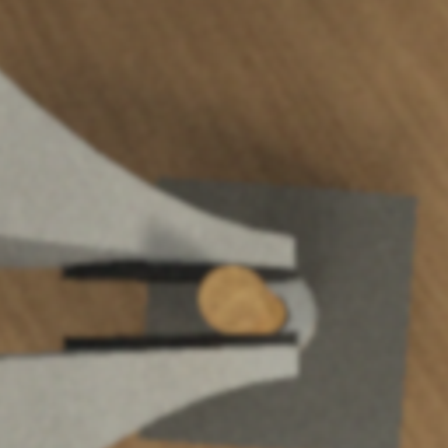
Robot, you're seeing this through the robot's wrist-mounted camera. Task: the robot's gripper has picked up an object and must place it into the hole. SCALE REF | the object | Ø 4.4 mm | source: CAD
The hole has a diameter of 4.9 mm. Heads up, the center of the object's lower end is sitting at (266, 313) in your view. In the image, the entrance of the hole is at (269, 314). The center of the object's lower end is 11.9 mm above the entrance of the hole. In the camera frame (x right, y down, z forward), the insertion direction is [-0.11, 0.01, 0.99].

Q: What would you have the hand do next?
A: It's lined up and straight, so guide it straight in.
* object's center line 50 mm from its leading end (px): (235, 300)
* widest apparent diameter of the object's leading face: 39 px
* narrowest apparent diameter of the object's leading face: 38 px
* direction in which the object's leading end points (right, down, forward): [-0.11, 0.01, 0.99]
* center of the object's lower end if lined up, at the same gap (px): (265, 312)
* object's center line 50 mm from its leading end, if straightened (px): (235, 300)
